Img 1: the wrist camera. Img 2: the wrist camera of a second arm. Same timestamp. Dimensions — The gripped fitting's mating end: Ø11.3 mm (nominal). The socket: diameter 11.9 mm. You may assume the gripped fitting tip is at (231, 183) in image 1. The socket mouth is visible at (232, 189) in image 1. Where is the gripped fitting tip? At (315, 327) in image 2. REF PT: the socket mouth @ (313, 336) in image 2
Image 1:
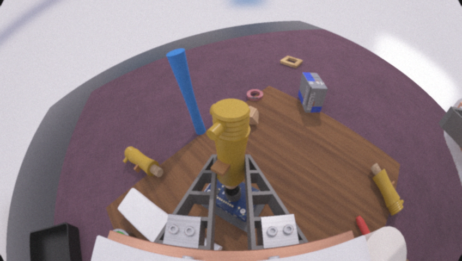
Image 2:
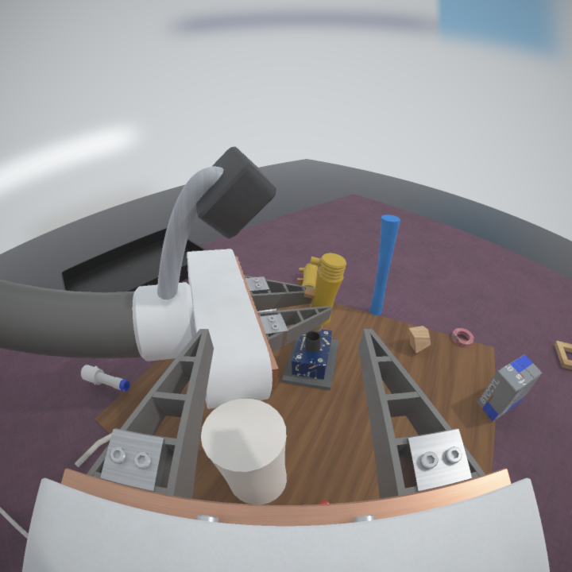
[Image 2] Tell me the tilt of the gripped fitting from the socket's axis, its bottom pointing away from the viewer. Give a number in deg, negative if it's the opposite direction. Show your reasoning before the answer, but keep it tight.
If it were straight, the gripped fitting would be seen about 48° from end-on
It's seen about 47° from end-on
Its tail end leans 48 - 47 = 1° toward the viewer, so its bottom points away from the viewer
=> 1
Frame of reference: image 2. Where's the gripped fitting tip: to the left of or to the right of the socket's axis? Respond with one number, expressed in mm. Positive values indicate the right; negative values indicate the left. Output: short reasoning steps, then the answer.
Bottom at (315, 327), socket at (313, 336)
Gap along the axis ≈ 10.1 mm
Pushed straight in, it lands at (315, 335)
Its miss has a component of 1.8 px to the right
Scale that way ≈ 1.1 px/mm
Offset = 1.8 / 1.1 = 1.6 mm
=> 1.6
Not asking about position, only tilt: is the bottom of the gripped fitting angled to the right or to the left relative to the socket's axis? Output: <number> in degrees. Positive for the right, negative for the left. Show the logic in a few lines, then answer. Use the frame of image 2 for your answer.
Bottom at (315, 327)
50 mm back along its center line: (328, 282)
If it were straight, that would be at (317, 279)
The difference has a component of 10.5 px to the right
At about 1.27 px/mm, that's 10.5 / 1.27 = 8.3 mm
Its tail end leans asin(8.3 / 50) = 10° that way, so its bottom points to the left
=> -10
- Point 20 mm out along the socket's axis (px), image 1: (229, 180)
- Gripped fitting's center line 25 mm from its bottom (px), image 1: (231, 164)
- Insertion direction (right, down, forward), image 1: [0.10, 0.66, 0.75]
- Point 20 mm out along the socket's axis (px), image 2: (314, 319)
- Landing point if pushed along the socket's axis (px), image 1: (232, 187)
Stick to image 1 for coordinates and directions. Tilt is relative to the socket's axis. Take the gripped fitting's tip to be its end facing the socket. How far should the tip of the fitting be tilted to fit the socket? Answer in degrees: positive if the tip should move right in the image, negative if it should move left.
+7°
